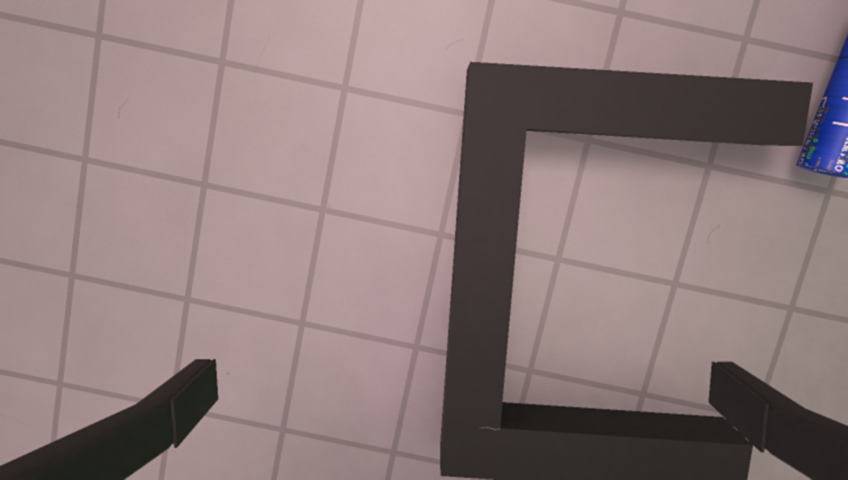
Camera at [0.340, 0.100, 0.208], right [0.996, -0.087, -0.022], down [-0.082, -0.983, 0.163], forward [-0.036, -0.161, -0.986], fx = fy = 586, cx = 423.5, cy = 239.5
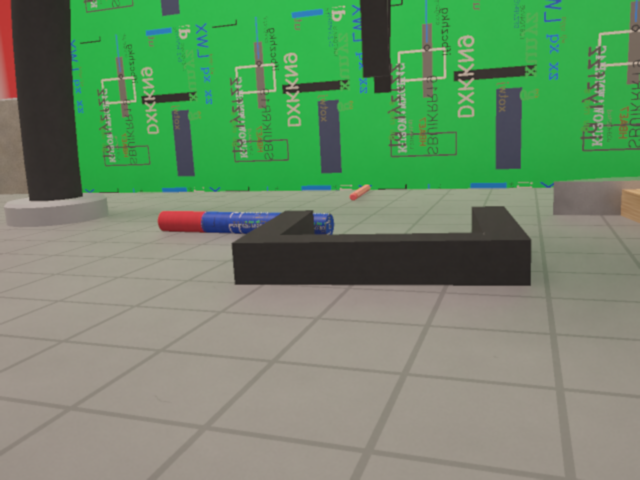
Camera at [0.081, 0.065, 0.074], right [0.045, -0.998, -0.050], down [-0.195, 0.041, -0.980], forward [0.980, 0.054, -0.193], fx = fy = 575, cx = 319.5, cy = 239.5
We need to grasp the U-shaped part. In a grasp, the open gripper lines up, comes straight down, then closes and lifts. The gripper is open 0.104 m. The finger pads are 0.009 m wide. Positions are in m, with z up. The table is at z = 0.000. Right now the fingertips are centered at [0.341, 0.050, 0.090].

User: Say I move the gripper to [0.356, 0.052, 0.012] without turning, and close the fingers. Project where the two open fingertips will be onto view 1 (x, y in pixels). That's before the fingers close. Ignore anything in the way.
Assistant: [345, 280] and [649, 280]

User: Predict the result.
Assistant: It's held firmly, and lifts cleanly.
